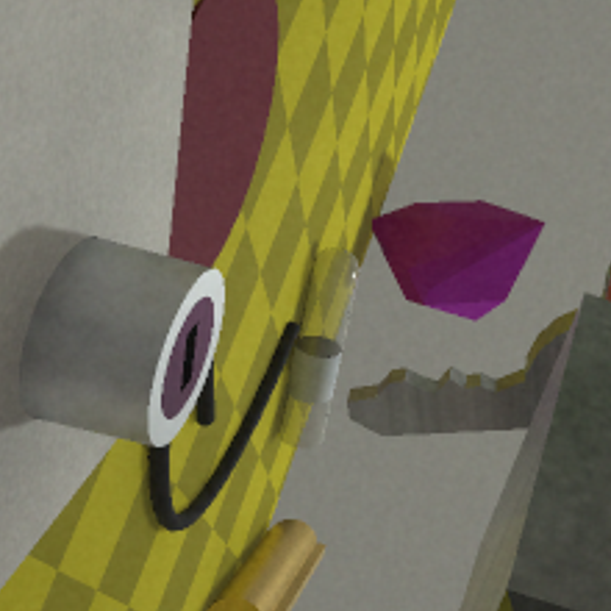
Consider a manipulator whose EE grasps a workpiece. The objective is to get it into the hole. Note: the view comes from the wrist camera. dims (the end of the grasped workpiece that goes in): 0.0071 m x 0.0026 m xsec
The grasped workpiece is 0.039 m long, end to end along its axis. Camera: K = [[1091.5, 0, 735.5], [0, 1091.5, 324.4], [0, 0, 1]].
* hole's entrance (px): (188, 357)
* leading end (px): (349, 403)
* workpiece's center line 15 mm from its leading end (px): (494, 397)
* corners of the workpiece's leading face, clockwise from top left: (350, 388), (352, 405), (349, 418), (346, 402)
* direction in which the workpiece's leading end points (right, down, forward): [-0.99, 0.04, -0.16]
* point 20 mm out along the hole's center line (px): (384, 406)
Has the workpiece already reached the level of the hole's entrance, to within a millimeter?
no
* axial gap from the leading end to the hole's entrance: 16.5 mm
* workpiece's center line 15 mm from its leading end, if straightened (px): (489, 438)
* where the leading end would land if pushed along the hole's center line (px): (188, 362)
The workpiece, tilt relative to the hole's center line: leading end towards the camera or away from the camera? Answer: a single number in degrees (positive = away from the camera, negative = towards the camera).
+4
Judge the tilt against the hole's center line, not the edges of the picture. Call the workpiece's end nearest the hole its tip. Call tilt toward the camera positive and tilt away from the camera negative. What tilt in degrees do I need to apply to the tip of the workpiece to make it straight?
+4°
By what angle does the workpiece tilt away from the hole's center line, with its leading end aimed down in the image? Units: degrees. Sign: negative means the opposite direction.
+17
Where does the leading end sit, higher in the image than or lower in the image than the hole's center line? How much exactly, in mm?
lower, 0.6 mm
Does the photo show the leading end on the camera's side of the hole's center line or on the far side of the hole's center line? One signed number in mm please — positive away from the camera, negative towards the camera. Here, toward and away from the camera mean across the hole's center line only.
+0.4
